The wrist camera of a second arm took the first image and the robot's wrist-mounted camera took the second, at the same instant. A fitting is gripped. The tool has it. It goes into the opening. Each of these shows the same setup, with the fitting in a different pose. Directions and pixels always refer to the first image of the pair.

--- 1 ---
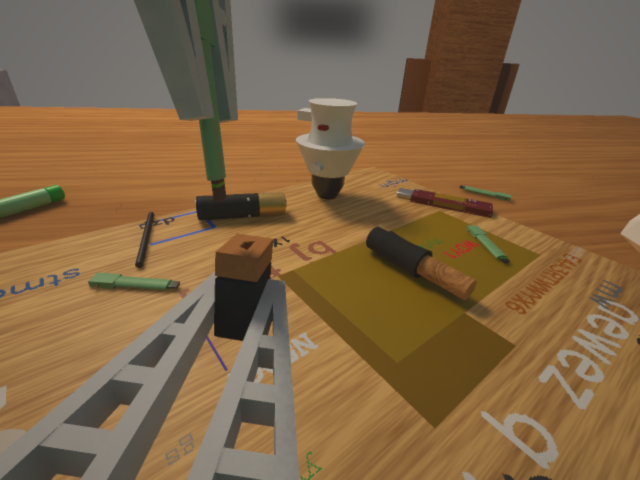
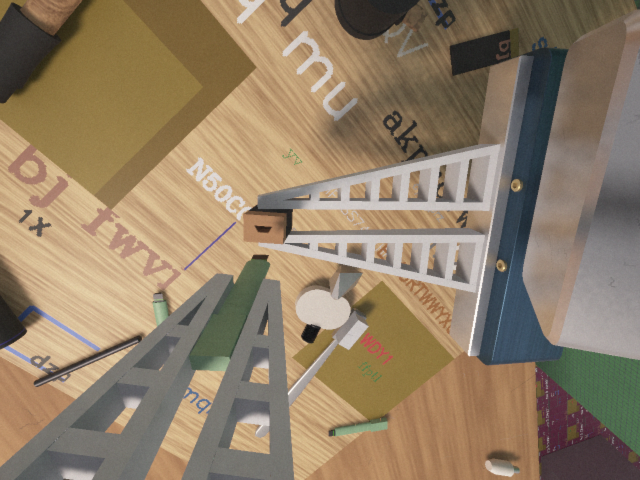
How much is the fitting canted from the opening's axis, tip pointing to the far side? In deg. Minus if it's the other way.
-2
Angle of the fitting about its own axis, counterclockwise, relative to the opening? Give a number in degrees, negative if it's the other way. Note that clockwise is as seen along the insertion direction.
3
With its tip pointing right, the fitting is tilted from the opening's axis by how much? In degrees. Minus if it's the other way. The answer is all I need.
8

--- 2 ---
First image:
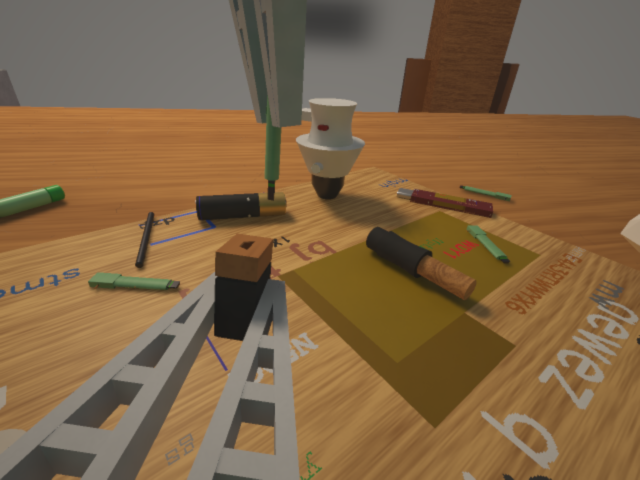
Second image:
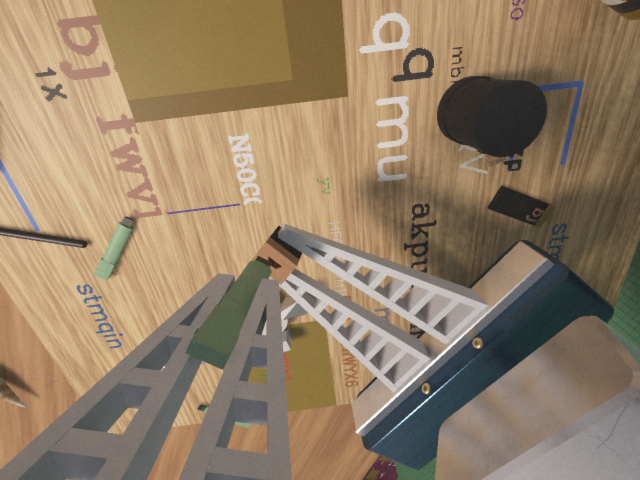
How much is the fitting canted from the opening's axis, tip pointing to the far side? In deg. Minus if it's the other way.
1
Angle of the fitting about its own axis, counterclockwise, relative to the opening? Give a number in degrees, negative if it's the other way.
12
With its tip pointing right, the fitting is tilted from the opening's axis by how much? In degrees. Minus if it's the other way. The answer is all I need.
2

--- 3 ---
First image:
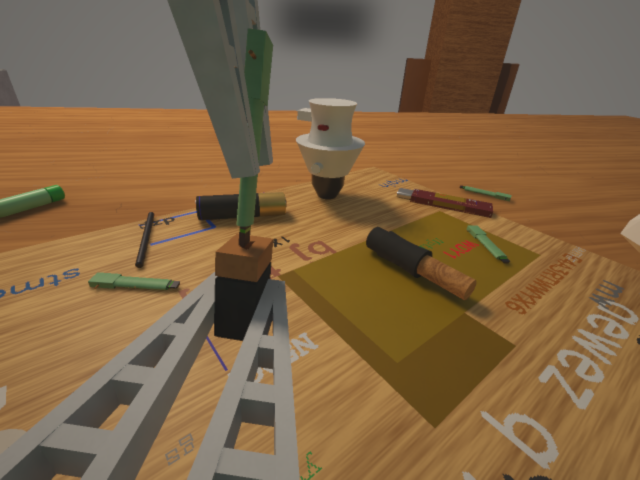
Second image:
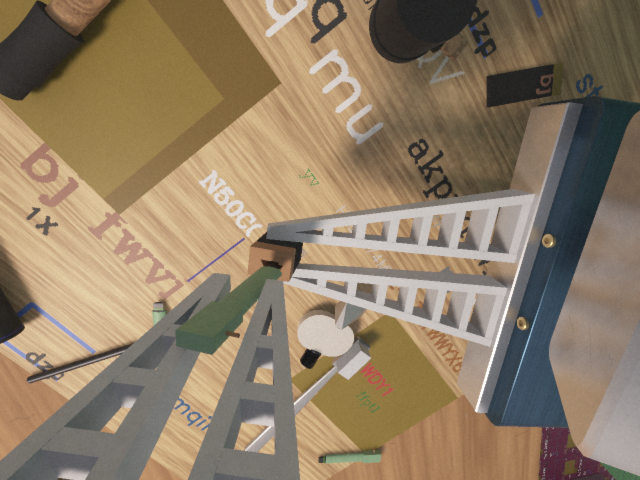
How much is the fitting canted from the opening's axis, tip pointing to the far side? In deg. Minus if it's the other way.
-6
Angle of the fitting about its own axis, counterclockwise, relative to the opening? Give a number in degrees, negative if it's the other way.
3
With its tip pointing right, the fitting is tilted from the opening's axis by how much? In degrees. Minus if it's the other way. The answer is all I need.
-2

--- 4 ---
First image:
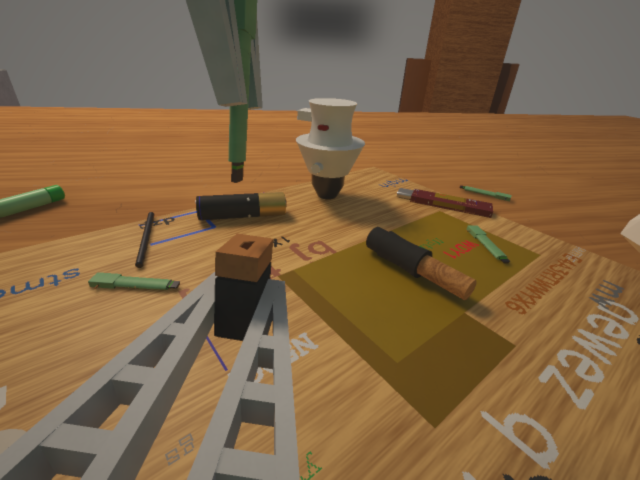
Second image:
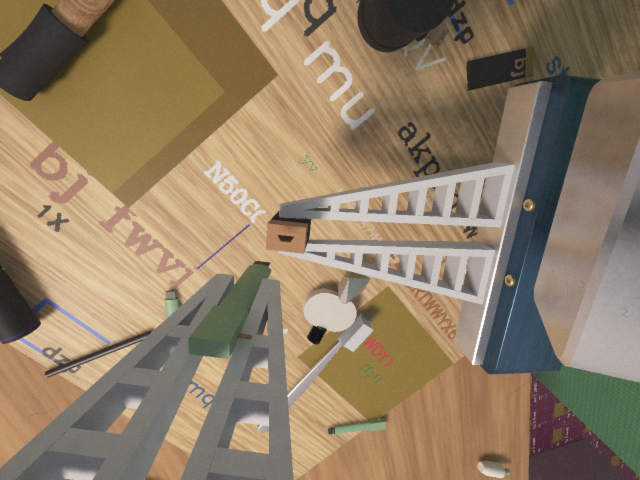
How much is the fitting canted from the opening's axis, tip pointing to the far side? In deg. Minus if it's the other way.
0
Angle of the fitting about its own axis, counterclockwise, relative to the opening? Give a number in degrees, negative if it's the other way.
0
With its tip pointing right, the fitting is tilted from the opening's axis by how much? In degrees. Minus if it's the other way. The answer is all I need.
0
